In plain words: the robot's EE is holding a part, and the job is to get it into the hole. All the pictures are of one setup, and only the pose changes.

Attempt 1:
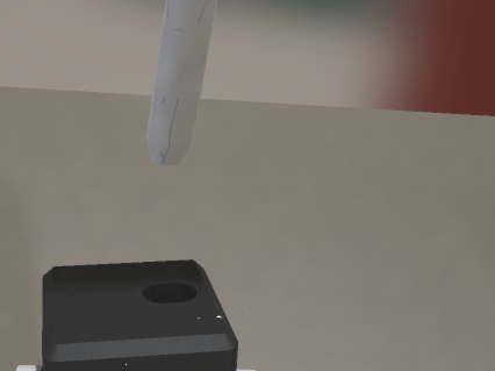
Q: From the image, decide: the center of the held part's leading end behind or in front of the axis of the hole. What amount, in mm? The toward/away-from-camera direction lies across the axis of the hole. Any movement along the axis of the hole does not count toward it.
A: behind, 7 mm

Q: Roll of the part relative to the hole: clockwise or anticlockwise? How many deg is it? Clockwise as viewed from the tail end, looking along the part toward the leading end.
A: anticlockwise, 24°

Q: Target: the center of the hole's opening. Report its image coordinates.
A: [169, 292]

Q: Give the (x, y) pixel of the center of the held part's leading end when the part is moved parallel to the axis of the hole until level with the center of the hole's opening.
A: [164, 276]

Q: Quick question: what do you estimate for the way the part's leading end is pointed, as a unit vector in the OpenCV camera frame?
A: [-0.14, 0.90, 0.41]

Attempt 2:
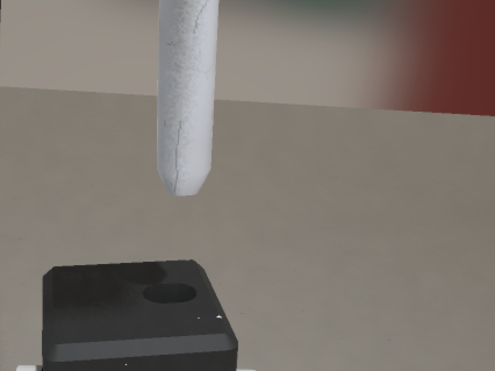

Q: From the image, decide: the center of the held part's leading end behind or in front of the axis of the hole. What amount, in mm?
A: in front, 8 mm

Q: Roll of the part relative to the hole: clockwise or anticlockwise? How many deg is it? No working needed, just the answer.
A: anticlockwise, 8°

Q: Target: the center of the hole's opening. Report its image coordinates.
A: [169, 292]

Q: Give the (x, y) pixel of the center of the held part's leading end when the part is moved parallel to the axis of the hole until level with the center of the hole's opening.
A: [179, 315]

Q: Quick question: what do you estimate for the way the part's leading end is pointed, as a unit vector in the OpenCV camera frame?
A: [-0.01, 0.91, 0.40]

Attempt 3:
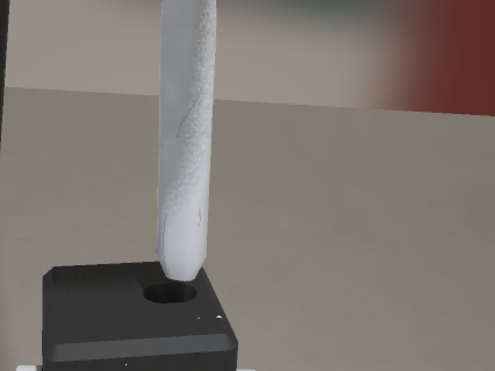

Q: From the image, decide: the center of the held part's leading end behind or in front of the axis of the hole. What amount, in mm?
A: in front, 5 mm

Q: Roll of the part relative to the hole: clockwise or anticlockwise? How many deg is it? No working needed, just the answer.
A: clockwise, 31°

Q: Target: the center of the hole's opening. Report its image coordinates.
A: [169, 292]

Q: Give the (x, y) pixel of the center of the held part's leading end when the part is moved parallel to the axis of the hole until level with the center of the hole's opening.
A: [179, 305]

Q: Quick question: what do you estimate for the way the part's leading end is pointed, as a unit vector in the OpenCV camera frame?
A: [-0.02, 0.94, 0.34]

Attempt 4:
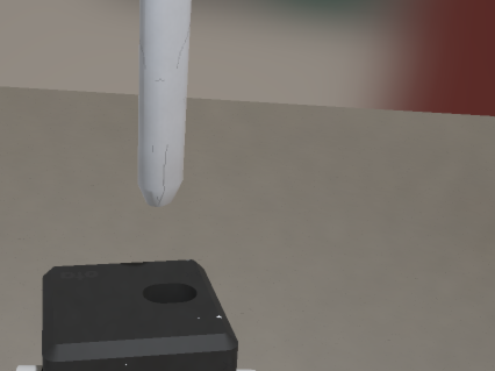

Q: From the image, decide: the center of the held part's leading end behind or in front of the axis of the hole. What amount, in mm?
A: behind, 4 mm

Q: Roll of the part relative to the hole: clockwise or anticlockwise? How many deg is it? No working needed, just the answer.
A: anticlockwise, 37°

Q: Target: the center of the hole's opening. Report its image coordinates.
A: [169, 292]

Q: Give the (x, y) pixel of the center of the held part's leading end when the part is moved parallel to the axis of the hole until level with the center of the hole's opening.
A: [158, 283]

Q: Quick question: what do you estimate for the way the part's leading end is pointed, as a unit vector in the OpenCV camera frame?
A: [-0.02, 0.85, 0.52]

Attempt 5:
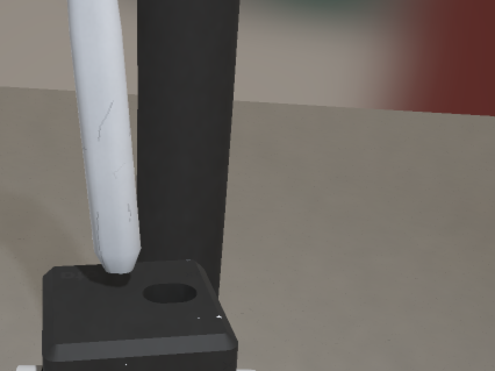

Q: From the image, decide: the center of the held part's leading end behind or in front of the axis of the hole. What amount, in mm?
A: behind, 2 mm

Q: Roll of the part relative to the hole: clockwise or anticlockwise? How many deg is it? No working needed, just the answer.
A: clockwise, 25°

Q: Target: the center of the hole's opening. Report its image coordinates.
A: [169, 292]

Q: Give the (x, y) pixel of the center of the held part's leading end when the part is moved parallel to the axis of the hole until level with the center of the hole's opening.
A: [119, 287]

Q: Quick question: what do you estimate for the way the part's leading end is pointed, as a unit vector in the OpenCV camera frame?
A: [0.07, 0.93, 0.37]

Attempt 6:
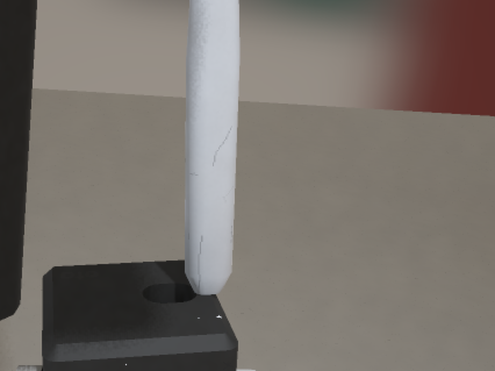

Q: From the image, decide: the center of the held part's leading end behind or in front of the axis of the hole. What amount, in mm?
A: behind, 1 mm

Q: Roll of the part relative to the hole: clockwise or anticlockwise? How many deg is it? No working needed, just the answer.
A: clockwise, 2°

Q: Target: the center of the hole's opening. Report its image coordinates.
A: [169, 292]

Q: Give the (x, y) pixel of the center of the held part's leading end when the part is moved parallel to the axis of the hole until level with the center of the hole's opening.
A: [207, 290]

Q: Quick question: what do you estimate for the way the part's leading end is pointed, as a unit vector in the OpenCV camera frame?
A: [0.01, 0.91, 0.41]

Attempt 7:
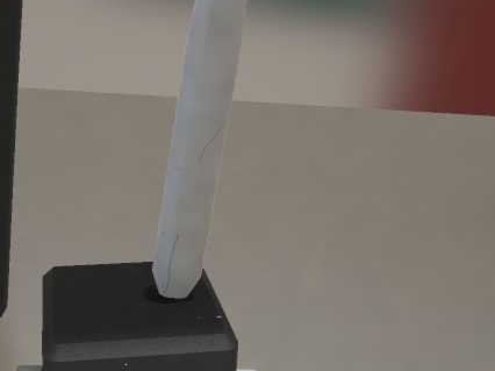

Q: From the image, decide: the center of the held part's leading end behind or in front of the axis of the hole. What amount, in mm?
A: in front, 4 mm

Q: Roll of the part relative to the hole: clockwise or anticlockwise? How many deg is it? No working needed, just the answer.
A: anticlockwise, 2°

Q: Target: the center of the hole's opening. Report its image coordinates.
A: [169, 292]

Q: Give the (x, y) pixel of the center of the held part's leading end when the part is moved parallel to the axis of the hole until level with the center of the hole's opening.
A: [173, 304]

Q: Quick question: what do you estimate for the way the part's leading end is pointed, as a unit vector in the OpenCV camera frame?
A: [-0.14, 0.93, 0.35]

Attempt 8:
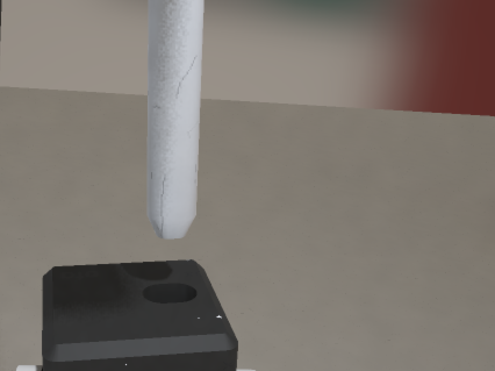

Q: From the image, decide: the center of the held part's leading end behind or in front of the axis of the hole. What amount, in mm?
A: 0 mm

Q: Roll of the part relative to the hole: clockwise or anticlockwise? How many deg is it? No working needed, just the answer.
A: 0°

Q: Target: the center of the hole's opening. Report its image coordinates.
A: [169, 292]

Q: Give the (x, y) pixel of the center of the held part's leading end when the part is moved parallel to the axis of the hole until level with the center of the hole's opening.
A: [169, 292]

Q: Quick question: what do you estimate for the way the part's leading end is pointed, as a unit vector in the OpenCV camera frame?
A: [-0.01, 0.91, 0.41]
